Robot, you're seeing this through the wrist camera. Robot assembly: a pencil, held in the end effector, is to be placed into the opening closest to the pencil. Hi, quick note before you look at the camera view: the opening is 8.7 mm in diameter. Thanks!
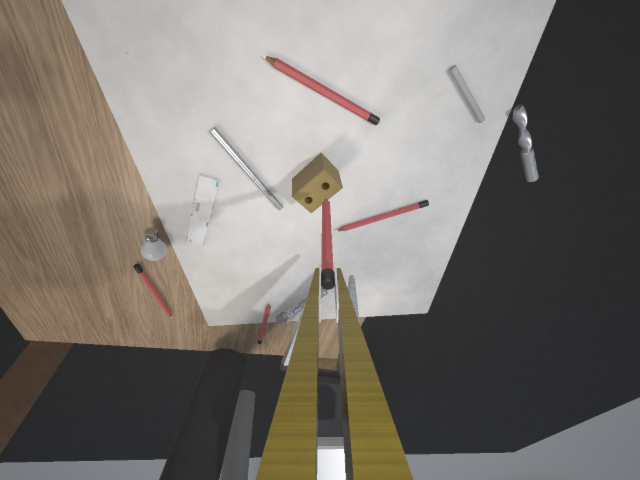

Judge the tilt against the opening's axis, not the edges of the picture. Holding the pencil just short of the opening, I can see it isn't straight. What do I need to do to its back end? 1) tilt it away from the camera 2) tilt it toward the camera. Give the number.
1
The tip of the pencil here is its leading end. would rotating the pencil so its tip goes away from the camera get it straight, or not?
no
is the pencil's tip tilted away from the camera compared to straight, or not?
yes
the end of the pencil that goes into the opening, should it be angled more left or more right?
left
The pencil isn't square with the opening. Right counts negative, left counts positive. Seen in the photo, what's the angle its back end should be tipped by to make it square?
-3°
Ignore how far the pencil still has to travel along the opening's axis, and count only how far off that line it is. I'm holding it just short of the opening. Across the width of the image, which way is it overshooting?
To the left.
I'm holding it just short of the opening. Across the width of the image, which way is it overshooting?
To the left.
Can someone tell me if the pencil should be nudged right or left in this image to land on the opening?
It should be nudged right.
